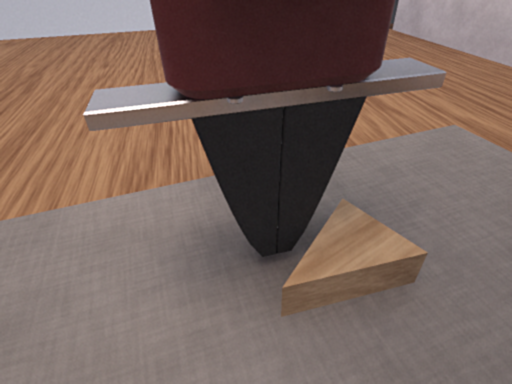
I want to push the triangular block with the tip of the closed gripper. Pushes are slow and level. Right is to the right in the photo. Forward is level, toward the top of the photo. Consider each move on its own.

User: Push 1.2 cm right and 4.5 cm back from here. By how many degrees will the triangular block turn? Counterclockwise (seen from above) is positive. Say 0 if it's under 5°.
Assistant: 34

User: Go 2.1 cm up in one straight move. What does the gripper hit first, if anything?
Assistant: Nothing

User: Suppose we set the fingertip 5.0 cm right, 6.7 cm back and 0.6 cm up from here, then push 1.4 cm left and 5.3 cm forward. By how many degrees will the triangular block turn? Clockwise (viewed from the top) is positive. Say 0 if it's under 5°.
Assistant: 0

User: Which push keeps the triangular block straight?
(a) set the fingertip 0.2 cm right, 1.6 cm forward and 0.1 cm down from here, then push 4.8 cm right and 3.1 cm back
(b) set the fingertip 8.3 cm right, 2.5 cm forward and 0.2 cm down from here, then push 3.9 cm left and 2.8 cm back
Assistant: (b)

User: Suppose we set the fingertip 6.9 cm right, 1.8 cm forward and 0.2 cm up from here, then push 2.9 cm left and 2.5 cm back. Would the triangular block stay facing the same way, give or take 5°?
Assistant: Yes
